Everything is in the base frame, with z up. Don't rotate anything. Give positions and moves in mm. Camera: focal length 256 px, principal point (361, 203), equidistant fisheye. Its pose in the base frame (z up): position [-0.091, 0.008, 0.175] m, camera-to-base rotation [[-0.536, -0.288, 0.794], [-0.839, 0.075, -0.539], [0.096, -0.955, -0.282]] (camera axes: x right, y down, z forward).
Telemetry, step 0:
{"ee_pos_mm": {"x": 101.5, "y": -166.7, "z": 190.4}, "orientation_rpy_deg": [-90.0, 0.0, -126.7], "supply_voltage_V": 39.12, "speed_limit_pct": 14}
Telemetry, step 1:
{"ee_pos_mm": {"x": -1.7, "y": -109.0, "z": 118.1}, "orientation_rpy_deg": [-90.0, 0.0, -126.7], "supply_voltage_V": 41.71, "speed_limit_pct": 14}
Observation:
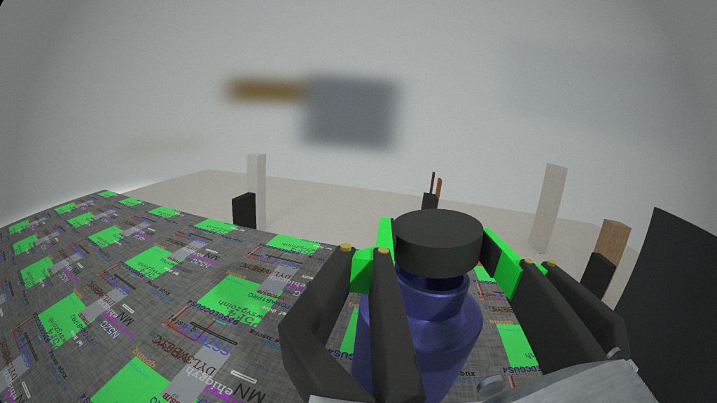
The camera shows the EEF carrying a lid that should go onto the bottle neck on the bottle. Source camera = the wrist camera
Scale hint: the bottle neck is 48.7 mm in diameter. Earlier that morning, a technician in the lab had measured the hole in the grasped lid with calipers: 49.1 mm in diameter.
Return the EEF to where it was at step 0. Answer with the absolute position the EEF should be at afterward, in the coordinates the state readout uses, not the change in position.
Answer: {"x": 101.5, "y": -166.7, "z": 190.4}
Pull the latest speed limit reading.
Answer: 14%
